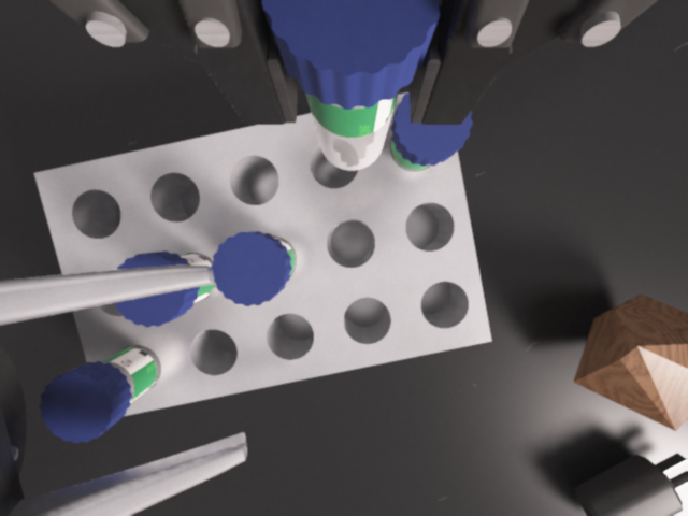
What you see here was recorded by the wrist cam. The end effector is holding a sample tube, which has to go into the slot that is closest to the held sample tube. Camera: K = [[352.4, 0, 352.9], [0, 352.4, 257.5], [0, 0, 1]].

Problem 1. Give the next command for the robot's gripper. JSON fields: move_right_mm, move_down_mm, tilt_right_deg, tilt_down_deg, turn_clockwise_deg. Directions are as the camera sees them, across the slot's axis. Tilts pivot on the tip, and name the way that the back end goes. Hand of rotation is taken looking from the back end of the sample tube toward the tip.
{"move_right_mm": -8.2, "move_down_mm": 0.6, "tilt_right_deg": 0, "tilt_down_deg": 5, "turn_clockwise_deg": 0}

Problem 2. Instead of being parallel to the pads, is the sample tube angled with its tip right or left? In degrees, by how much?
0°

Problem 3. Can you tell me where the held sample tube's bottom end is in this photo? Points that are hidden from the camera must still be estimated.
x=351, y=139

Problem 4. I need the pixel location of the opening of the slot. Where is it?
x=334, y=163

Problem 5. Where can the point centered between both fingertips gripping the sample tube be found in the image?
x=353, y=83

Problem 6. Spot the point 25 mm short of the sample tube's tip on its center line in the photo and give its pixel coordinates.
x=351, y=107

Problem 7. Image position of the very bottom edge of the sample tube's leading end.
x=351, y=167

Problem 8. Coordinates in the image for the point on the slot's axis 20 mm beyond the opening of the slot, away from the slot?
x=331, y=154

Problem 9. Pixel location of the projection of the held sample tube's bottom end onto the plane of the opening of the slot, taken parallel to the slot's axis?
x=352, y=162
